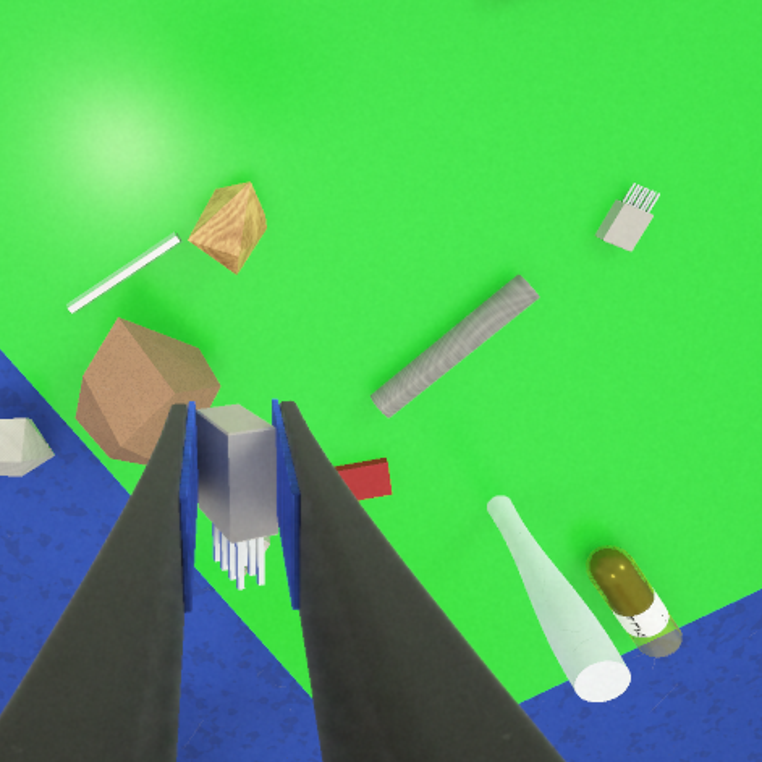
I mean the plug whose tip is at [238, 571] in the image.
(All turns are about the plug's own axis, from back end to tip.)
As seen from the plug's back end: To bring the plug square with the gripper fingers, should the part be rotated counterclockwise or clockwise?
clockwise
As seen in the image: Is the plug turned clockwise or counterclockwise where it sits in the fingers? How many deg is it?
20.8 degrees counterclockwise
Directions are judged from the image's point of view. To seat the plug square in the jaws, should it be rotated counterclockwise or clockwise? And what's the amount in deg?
20.8 degrees clockwise
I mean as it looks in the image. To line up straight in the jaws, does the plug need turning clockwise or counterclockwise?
clockwise
